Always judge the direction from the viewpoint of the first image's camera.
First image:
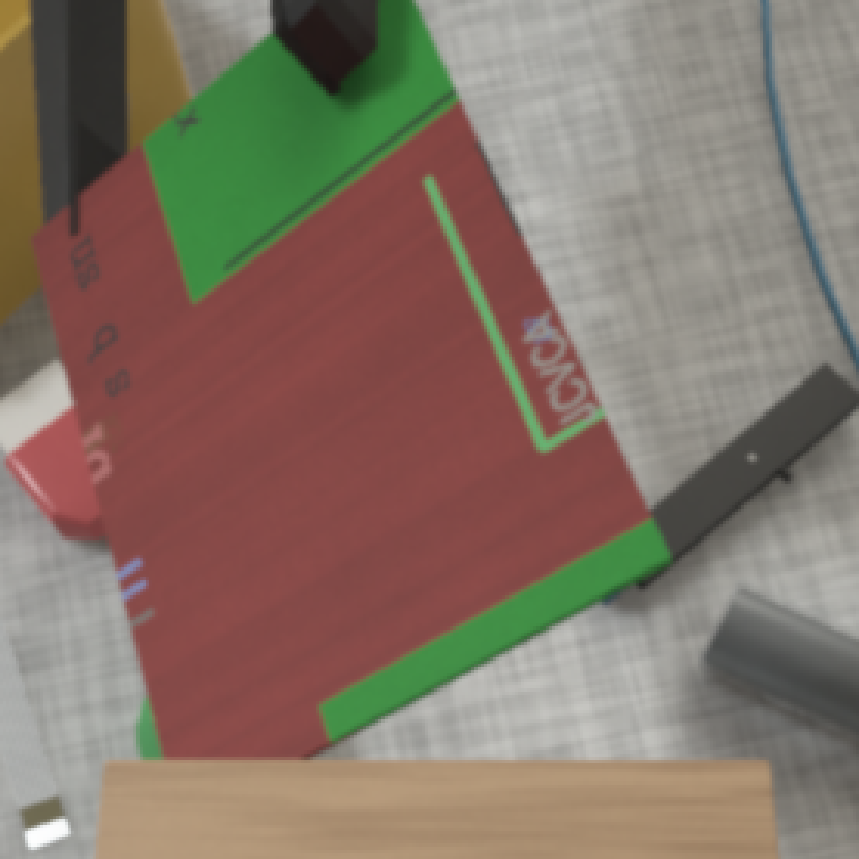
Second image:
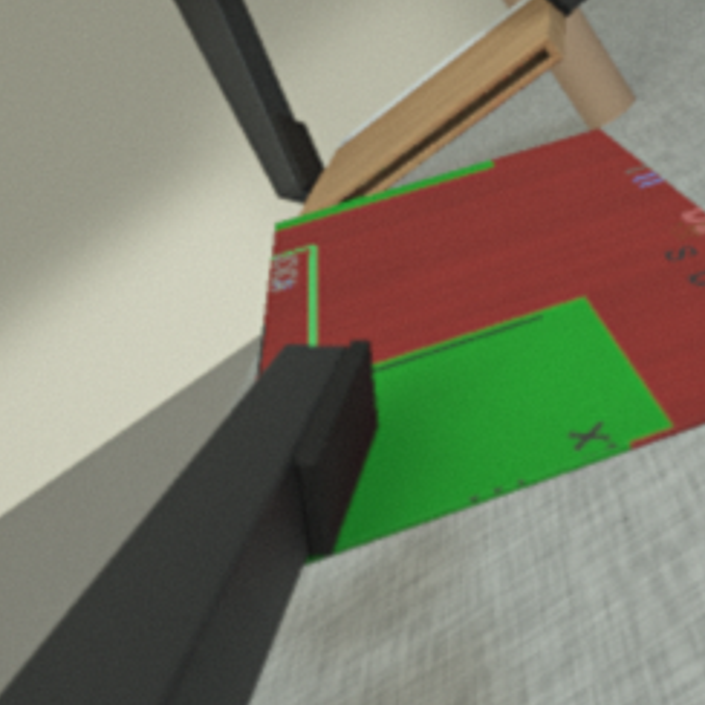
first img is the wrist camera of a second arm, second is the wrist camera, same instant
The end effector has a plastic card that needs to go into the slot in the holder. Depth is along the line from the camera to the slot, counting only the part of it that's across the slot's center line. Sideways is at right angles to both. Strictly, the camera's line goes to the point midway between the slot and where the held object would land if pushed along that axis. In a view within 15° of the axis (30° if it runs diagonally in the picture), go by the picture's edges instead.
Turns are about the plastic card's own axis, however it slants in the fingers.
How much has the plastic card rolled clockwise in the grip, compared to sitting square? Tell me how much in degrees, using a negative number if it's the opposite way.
14
